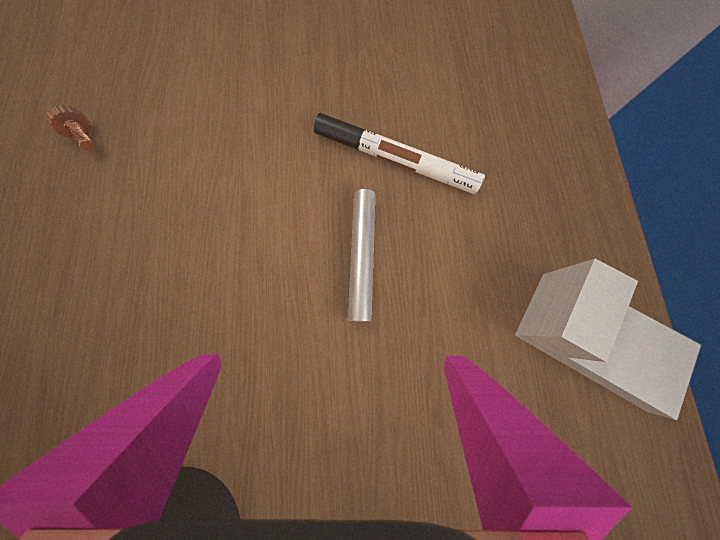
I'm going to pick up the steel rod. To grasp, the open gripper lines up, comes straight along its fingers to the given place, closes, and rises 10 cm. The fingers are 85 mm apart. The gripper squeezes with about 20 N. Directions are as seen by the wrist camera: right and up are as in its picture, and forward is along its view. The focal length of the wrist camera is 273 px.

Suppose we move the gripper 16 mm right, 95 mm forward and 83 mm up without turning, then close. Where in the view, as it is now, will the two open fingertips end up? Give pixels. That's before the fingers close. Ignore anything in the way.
(309, 201) and (426, 202)

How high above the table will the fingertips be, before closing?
20 mm

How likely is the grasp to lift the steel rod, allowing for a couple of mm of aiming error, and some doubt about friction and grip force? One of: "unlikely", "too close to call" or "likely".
unlikely

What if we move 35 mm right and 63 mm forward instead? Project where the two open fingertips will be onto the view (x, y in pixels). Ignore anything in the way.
(330, 325) and (470, 326)

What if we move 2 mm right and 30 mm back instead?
(171, 395) and (486, 397)

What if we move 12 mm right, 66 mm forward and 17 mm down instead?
(293, 351) and (430, 352)

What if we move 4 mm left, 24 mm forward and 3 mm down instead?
(237, 348) and (419, 349)

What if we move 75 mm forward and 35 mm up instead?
(278, 268) and (409, 269)

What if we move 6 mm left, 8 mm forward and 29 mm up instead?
(214, 280) and (423, 282)

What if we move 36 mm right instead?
(316, 359) and (540, 360)

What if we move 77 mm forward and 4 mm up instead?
(280, 315) and (408, 315)
